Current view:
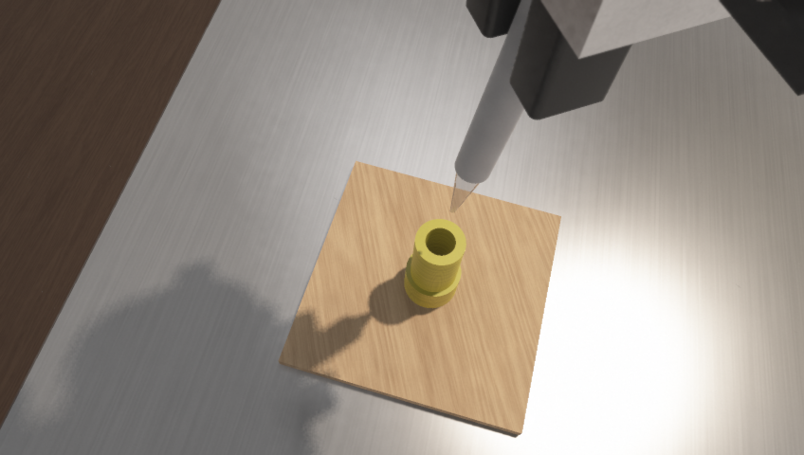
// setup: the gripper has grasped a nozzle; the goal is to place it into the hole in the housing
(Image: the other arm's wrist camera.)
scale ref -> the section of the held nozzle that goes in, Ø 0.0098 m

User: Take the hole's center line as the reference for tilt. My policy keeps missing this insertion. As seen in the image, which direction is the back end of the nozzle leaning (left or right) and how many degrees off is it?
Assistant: Right, 5 degrees
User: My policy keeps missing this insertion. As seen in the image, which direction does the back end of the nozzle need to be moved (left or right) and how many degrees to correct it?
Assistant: Left, 5 degrees
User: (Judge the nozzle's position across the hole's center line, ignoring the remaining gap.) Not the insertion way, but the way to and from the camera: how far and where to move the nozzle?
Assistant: 0.9 mm closer to the camera
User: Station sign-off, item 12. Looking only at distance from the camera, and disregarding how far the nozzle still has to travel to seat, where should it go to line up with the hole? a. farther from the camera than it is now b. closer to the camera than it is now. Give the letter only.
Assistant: b
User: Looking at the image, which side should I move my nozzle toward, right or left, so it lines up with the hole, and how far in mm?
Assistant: Left, 1.5 mm
